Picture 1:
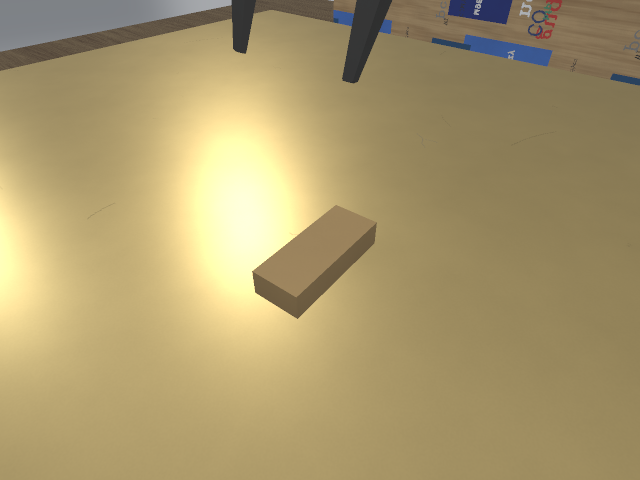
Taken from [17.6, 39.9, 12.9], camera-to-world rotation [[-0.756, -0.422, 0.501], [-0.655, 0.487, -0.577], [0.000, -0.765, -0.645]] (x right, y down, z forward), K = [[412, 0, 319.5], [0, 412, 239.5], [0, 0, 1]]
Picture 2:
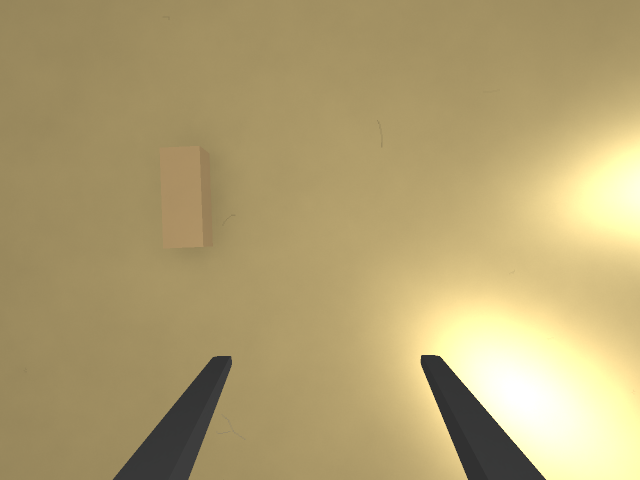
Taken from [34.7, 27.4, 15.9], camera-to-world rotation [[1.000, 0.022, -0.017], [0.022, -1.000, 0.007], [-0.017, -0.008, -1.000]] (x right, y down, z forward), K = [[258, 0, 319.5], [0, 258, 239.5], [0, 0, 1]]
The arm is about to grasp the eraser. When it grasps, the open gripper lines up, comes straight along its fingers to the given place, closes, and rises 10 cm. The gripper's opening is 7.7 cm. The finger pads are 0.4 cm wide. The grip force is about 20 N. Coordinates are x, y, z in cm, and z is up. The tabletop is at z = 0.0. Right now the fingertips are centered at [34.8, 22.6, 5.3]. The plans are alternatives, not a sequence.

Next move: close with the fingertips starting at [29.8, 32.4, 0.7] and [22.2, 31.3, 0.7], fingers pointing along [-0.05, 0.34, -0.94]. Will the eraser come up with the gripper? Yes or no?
Yes

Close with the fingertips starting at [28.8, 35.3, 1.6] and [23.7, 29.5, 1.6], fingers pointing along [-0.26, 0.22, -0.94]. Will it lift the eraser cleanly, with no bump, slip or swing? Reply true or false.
false

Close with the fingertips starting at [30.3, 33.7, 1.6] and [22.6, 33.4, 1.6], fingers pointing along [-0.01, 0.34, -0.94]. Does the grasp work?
No.

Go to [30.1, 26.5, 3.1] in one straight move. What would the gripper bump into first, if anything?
Nothing

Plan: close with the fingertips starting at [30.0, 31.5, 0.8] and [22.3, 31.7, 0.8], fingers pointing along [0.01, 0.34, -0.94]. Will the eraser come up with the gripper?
Yes

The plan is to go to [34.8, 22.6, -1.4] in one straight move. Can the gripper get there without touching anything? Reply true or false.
false

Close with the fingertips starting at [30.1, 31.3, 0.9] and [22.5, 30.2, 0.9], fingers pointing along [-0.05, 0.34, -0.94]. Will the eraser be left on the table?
No

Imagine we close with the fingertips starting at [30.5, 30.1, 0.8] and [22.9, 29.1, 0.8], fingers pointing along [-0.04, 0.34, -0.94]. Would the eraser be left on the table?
No.

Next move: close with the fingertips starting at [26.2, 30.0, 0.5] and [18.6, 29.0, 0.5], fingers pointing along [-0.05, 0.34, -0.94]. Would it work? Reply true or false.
false

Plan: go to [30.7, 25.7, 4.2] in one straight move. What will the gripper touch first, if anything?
Nothing
